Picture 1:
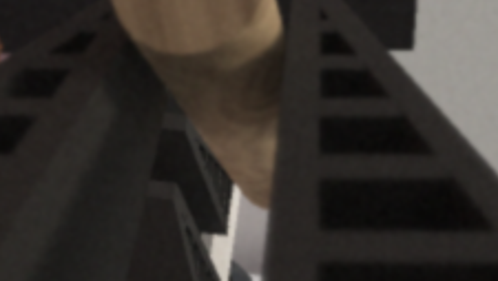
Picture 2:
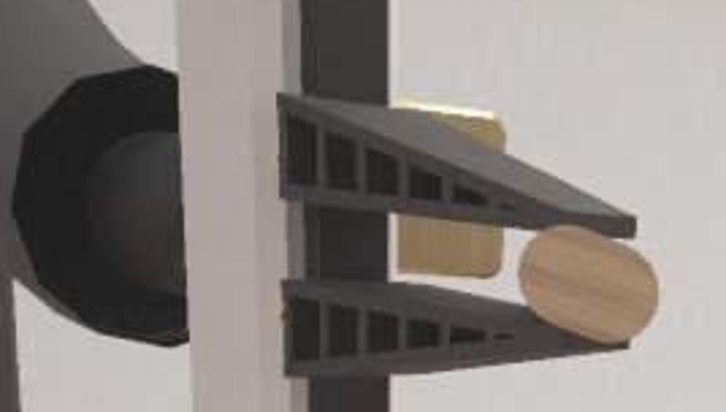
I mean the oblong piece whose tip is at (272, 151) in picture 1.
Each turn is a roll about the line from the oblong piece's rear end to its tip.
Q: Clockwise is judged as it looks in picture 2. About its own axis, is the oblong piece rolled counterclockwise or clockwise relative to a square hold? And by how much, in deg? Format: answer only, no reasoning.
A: Clockwise, 16 degrees
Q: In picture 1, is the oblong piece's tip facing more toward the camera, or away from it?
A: Away
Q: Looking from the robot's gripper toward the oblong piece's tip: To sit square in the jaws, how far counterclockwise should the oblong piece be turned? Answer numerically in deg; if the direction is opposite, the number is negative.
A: -16
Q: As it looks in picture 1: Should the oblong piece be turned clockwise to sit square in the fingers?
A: Yes
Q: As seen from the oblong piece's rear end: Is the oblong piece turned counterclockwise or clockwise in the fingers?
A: Counterclockwise
